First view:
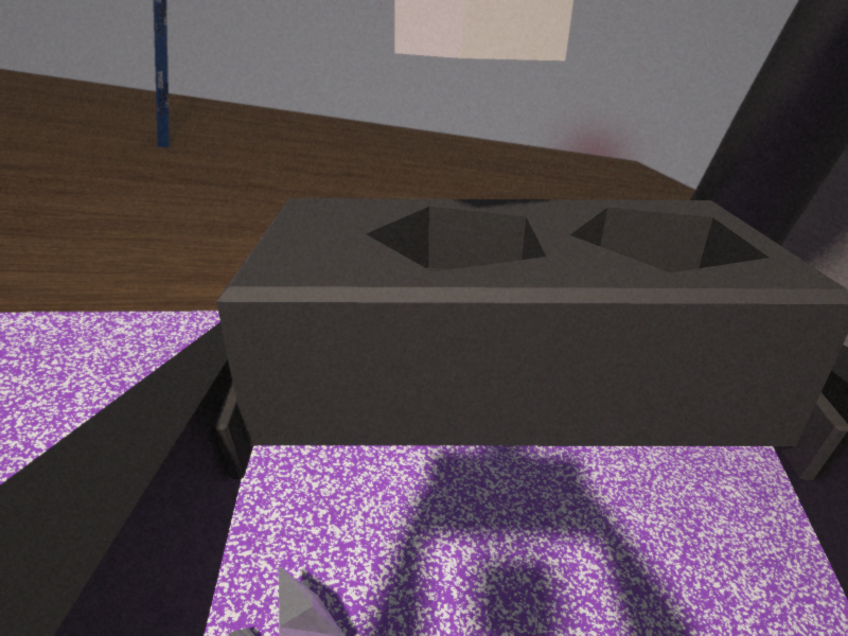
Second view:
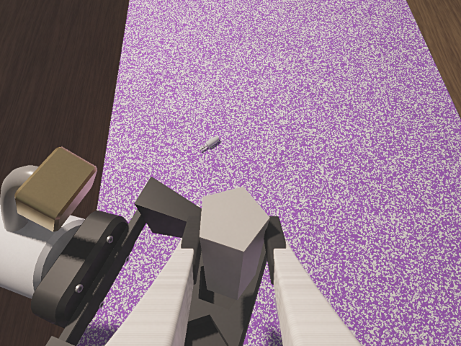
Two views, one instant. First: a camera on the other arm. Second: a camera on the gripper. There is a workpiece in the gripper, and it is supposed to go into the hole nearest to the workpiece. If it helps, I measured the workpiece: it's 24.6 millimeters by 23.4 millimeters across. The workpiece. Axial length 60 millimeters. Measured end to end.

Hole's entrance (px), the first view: (459, 234)
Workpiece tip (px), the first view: (482, 56)
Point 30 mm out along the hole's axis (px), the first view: (468, 22)
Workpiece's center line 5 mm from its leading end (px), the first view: (485, 17)
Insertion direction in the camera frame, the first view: [-0.01, 0.87, 0.49]
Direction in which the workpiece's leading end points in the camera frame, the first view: [-0.03, 0.89, 0.46]
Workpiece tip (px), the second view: (229, 273)
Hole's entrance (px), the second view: (221, 282)
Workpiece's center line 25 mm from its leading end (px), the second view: (230, 254)
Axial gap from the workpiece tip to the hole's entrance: 25.5 mm
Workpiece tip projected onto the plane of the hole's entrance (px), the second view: (229, 290)
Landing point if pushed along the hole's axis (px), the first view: (473, 222)
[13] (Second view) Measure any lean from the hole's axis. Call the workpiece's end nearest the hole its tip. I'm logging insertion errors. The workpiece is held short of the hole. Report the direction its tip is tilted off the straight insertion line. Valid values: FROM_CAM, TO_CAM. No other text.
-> FROM_CAM
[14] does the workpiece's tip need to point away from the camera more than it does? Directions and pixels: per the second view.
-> no
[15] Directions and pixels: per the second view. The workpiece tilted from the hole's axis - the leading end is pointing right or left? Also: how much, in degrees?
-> 1.3° left
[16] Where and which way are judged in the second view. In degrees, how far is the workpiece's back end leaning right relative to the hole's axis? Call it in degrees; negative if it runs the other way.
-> 1.3
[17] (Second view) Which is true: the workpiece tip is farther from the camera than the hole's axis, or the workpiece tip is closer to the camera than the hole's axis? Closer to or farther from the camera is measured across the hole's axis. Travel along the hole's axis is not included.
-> Closer
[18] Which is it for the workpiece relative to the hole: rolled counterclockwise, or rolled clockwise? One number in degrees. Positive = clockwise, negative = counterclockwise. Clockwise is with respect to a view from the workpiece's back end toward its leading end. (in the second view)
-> -0.2
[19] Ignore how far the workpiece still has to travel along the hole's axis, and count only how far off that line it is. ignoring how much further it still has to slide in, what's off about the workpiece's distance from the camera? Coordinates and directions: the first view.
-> it's too far
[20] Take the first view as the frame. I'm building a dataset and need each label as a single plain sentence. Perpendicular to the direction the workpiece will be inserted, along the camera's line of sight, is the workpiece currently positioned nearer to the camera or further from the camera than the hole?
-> It is positioned further from the camera.
